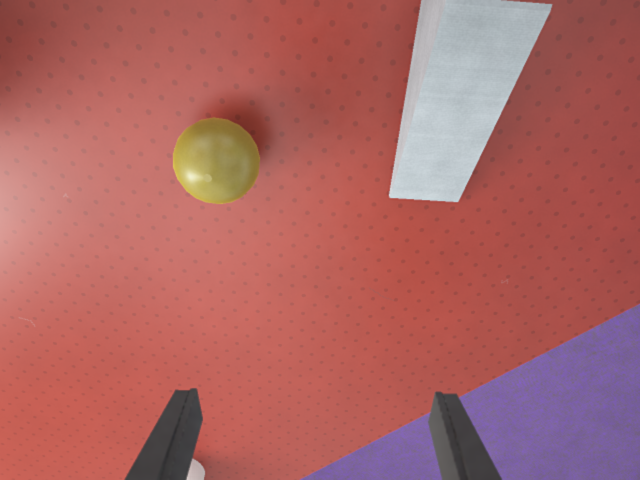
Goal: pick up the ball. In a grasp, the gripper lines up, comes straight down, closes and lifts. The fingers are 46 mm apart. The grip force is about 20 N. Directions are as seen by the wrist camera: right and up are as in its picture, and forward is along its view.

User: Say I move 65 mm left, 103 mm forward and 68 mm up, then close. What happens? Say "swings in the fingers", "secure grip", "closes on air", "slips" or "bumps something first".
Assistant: bumps something first

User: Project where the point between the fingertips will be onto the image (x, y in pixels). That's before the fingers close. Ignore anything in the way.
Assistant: (172, 160)

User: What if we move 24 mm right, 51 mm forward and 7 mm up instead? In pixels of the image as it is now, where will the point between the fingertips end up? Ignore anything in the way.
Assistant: (392, 320)

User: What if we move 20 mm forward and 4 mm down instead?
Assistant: (316, 389)

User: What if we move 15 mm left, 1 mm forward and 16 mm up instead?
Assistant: (242, 322)

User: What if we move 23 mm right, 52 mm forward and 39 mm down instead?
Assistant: (390, 462)

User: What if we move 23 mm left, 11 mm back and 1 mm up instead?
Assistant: (183, 426)

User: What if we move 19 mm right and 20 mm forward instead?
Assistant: (393, 373)

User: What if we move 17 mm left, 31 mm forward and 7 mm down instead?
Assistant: (254, 387)

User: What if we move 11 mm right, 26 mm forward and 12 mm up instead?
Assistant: (357, 318)
